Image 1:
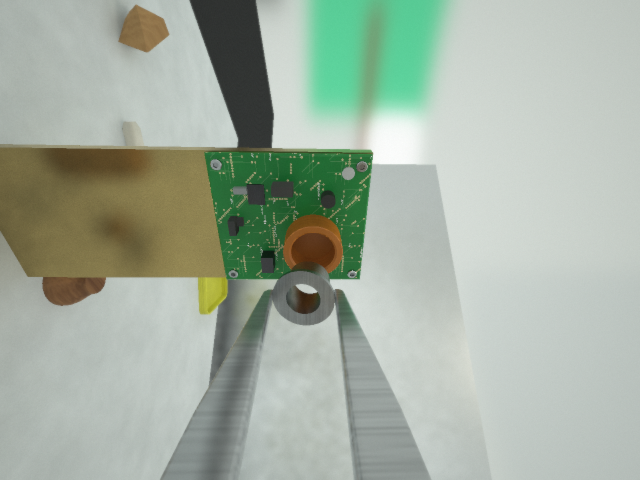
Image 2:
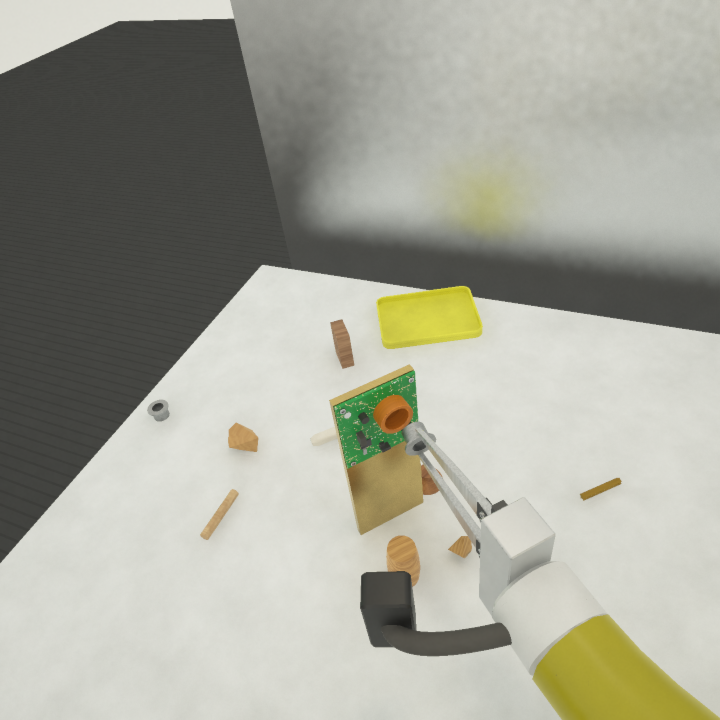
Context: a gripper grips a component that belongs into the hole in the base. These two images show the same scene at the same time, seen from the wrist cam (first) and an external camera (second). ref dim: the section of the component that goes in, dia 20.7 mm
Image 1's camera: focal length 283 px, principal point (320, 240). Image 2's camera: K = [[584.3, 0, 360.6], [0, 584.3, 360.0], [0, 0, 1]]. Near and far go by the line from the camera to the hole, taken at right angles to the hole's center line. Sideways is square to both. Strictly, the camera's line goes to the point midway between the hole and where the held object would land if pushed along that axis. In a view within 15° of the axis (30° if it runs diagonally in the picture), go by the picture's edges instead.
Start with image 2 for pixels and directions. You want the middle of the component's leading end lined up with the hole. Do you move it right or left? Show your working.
Leading end at (412, 429), hole at (397, 419)
Gap along the axis ≈ 14.6 mm
Pushed straight in, it lands at (404, 418)
Its miss has a component of 6.2 px right
Scale that way ≈ 1.16 px/mm
Offset = 6.2 / 1.16 = 5.3 mm
Final answer: Left
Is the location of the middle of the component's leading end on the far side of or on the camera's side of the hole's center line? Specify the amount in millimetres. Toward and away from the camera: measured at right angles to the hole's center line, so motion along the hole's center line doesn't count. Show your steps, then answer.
Image 2: leading end at (412, 429), hole at (397, 419)
Image 1: leading end at (309, 280), hole at (313, 253)
Let g be the gap along the axis, d the offset away from image 2's camera, and s the offset to the right in image 2
s ≈ 5.3 mm
In image 2 it looks 14.2 mm out along the axis: 0.81 g + 0.59 d = 14.2
In image 1 it looks -2.0 mm across the axis (right is positive): -0.94 d + 0.34 s = -2.0
Solving: g = 14.6 mm, d = 4.0 mm
Final answer: 4.0 mm to the far side
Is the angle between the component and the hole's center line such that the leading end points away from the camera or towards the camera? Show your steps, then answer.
If it were straight, the component would be seen about 55° from end-on
It's seen about 61° from end-on
Its tail end leans 61 - 55 = 6° away from the camera, so its leading end points towards the camera
Final answer: Towards
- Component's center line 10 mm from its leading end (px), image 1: (305, 290)
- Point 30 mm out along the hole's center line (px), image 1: (313, 289)
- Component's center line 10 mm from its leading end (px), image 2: (417, 438)
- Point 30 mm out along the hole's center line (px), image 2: (415, 443)
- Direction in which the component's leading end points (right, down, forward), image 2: [-0.35, -0.71, 0.61]
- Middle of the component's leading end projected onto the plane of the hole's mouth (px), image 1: (309, 263)
